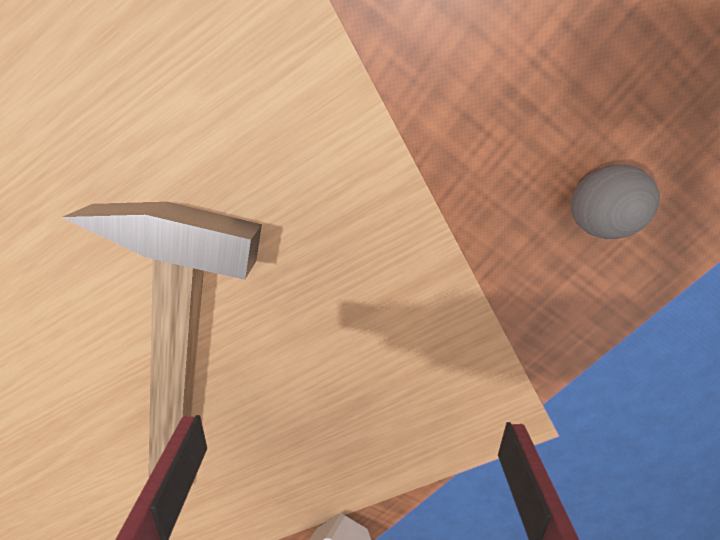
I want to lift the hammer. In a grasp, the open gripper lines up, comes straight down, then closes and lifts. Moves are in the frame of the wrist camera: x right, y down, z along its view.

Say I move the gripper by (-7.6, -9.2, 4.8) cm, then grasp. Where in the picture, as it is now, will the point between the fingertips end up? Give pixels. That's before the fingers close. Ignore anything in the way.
(198, 202)

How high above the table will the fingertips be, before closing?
1.0 cm

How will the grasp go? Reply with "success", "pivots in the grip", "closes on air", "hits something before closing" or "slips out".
hits something before closing

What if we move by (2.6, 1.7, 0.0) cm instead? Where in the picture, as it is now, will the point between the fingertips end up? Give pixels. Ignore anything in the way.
(426, 483)

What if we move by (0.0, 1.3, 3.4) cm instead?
(354, 429)

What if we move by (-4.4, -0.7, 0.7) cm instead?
(235, 408)
